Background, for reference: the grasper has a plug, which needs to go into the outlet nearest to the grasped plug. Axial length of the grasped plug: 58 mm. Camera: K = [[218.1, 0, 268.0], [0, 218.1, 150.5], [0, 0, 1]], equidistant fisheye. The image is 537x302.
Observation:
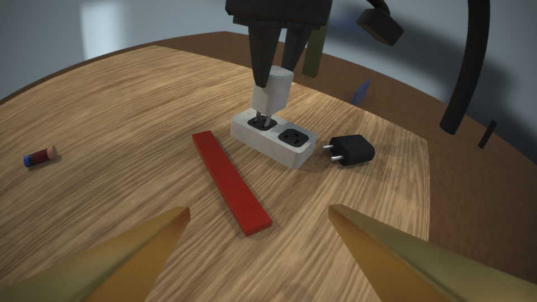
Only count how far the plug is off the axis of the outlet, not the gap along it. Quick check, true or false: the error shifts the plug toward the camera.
True
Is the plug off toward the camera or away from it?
toward
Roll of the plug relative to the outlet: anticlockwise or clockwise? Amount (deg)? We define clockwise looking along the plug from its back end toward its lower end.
Hard to tell from this view: probably between 13.0 degrees clockwise and 18.0 degrees anticlockwise. A closer look or another angle would help.
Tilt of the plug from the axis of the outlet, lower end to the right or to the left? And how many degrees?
Left, 3.3 degrees
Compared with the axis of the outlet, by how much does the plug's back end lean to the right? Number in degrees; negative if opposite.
3.3
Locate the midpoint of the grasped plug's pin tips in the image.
(265, 121)
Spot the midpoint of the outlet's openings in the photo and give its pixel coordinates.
(262, 122)
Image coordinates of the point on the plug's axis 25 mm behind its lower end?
(269, 100)
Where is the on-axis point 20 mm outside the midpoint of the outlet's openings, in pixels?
(264, 106)
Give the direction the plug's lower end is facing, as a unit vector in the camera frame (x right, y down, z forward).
[-0.18, 0.76, 0.62]
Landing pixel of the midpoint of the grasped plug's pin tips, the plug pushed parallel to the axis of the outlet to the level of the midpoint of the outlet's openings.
(264, 125)
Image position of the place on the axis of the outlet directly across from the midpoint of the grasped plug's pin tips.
(263, 118)
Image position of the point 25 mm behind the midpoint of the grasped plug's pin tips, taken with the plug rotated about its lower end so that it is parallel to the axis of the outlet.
(267, 100)
